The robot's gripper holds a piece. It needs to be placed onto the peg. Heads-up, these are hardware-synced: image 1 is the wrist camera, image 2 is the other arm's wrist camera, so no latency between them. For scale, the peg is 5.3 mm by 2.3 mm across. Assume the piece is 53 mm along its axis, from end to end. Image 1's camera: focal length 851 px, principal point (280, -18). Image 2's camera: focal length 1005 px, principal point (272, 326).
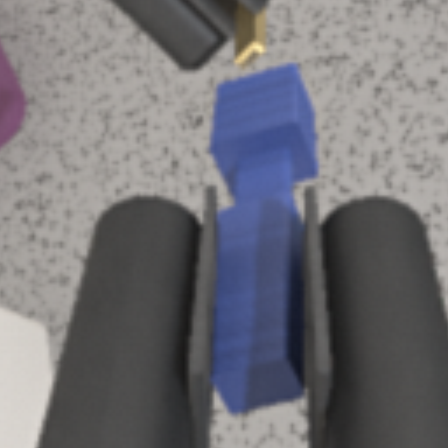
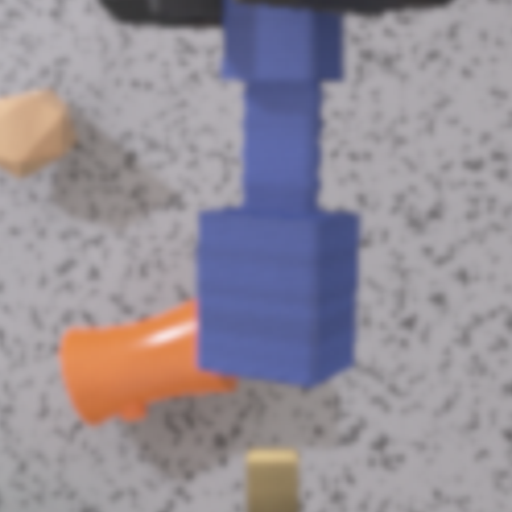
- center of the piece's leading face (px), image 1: (265, 98)
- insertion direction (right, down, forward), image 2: [0.00, 0.98, 0.20]
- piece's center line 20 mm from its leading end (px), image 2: (281, 170)
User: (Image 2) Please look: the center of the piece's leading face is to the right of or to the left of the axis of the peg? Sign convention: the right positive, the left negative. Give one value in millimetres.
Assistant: 0.4
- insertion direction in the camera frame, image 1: [-0.01, -0.43, 0.90]
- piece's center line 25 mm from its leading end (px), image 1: (262, 204)
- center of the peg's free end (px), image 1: (249, 58)
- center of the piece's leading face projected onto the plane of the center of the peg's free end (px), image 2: (276, 437)
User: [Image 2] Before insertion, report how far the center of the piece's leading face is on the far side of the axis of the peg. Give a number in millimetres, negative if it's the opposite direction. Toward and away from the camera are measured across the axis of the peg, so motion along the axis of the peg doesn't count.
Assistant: 4.1
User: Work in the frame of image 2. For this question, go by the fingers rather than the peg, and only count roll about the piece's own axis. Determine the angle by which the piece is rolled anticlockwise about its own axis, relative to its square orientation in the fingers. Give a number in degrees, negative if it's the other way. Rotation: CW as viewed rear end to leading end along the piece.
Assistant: 20
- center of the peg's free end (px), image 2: (272, 450)
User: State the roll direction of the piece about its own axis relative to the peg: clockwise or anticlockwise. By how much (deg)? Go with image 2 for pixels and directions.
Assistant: 28° clockwise
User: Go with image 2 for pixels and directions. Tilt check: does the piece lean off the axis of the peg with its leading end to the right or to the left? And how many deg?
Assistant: 1° left
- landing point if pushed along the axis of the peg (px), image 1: (265, 74)
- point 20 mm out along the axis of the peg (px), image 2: (272, 249)
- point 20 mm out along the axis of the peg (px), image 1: (246, 129)
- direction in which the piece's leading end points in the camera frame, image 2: [-0.02, 0.98, 0.20]
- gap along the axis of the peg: 7.3 mm
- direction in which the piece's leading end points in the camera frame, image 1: [0.00, -0.45, 0.89]
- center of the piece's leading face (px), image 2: (276, 368)
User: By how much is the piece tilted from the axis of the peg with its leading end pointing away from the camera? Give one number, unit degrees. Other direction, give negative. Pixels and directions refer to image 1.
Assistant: -1
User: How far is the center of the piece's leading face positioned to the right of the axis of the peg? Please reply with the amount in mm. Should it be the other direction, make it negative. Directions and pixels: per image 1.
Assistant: 2.8
